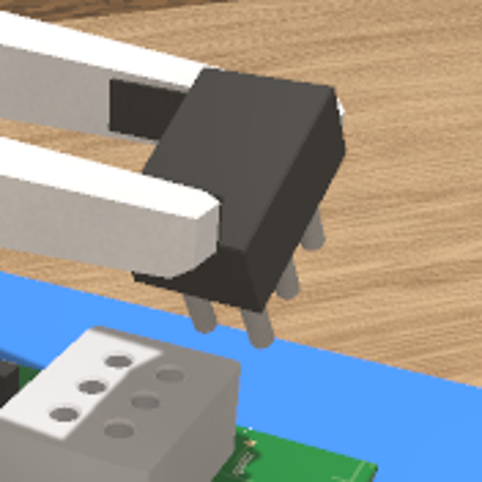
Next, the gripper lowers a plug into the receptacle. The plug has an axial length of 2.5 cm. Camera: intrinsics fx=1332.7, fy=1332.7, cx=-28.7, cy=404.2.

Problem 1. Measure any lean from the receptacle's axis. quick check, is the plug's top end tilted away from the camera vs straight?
no
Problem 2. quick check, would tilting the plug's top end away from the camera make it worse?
no
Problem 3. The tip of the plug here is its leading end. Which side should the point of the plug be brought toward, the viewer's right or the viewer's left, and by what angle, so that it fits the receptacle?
The viewer's left, 14°
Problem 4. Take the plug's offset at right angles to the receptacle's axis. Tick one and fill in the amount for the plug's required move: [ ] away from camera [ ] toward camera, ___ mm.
Toward camera, 6 mm
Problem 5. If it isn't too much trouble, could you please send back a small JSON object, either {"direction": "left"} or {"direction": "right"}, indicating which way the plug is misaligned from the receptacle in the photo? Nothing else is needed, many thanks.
{"direction": "right"}
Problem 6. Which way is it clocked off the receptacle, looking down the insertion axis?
Clockwise
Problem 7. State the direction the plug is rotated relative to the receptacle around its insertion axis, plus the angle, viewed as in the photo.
clockwise, 4°
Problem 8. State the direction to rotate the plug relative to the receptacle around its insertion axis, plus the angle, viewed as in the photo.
counterclockwise, 4°
